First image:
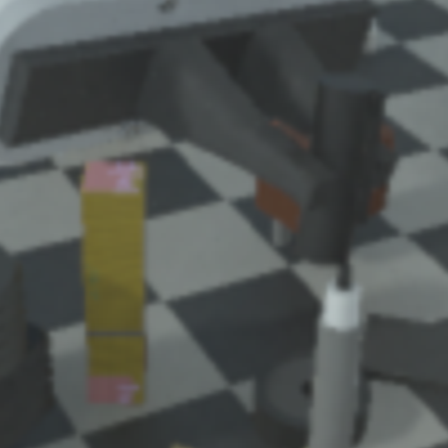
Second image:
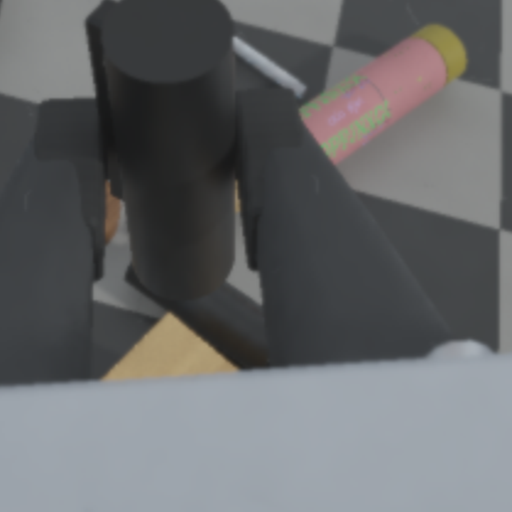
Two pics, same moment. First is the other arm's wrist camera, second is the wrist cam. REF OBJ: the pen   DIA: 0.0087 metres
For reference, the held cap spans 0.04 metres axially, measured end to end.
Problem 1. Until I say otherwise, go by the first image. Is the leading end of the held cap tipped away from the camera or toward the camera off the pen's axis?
toward
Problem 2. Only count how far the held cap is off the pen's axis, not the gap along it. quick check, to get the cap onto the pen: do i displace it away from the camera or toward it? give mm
away from the camera, 19.1 mm
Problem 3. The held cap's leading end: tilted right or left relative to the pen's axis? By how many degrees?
left, 4°
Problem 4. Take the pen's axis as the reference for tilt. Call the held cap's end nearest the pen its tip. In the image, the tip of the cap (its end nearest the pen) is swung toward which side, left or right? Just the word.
left
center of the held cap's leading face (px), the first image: (322, 255)
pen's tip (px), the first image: (345, 265)
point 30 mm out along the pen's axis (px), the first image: (355, 149)
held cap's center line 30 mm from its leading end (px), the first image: (340, 127)
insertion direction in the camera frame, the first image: [-0.05, 0.91, 0.41]
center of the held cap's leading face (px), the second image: (183, 253)
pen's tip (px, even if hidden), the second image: (29, 367)
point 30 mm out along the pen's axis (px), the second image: (16, 234)
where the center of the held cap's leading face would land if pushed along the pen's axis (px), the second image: (178, 302)
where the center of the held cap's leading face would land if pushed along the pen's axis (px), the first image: (318, 302)
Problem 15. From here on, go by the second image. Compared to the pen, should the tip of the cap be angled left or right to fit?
Left.
